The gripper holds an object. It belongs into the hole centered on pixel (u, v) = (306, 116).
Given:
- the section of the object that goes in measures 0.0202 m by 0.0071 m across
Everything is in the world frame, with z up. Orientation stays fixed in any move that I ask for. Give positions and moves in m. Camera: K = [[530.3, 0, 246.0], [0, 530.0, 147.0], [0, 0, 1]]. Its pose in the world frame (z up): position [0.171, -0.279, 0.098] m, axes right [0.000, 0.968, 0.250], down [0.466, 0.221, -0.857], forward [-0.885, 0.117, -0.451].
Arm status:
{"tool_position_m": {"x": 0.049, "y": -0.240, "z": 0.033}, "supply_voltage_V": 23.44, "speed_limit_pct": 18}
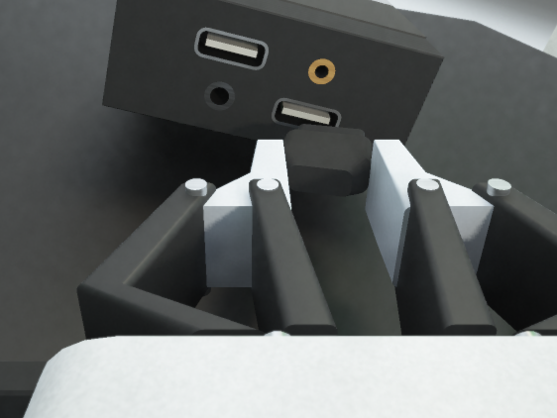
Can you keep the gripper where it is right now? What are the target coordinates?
{"x": 0.049, "y": -0.240, "z": 0.033}
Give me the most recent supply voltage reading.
23.44 V
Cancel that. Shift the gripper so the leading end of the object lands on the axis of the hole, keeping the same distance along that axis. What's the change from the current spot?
{"x": 0.000, "y": -0.006, "z": -0.001}
